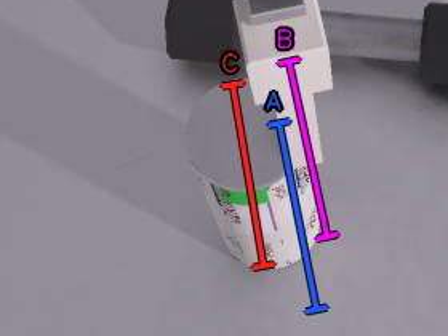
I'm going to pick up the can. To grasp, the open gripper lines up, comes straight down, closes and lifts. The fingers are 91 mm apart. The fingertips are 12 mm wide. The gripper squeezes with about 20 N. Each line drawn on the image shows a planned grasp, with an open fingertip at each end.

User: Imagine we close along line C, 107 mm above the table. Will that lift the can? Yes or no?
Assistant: Yes
